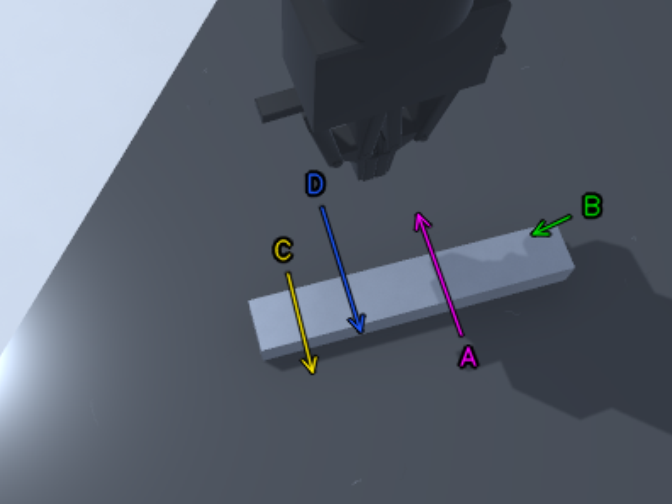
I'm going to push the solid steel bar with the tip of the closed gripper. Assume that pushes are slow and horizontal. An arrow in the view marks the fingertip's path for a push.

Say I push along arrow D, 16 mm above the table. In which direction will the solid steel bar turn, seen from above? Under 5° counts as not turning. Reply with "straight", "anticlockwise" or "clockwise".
anticlockwise

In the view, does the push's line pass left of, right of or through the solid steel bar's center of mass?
Left of it

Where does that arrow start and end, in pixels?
From (321, 207) to (360, 330)
